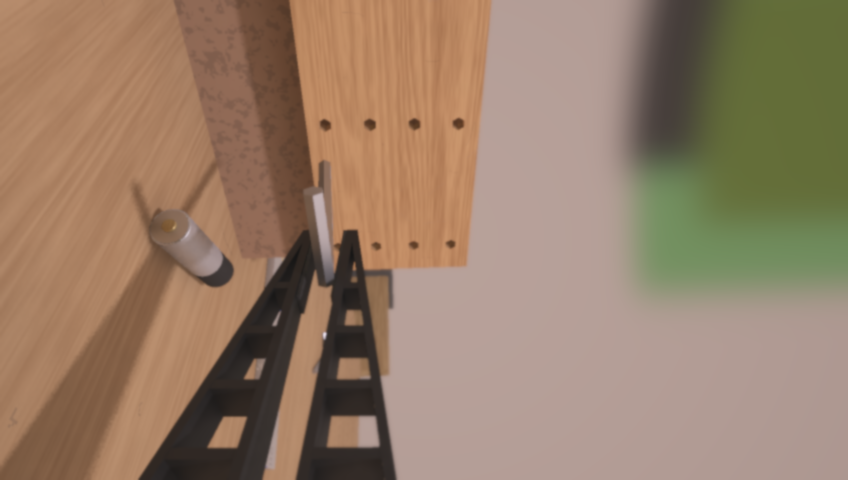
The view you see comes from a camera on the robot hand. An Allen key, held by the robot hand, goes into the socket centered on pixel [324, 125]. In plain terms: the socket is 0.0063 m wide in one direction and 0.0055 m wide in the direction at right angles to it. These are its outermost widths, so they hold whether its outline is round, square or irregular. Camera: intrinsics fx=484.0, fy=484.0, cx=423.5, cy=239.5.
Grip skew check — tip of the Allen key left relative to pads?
yes
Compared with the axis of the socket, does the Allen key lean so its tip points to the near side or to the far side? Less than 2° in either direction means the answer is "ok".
far side
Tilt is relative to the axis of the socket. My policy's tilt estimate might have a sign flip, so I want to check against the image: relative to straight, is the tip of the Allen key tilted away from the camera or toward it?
The tip is tilted away from the camera.
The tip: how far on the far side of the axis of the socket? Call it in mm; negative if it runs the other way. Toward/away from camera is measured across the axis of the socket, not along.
8.4
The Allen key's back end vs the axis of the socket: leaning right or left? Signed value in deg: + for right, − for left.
4
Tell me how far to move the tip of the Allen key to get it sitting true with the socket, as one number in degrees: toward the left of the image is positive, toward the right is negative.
-4°
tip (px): (324, 165)
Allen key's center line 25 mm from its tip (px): (325, 192)
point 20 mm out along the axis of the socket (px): (320, 145)
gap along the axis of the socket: 20.6 mm
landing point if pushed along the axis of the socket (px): (329, 143)
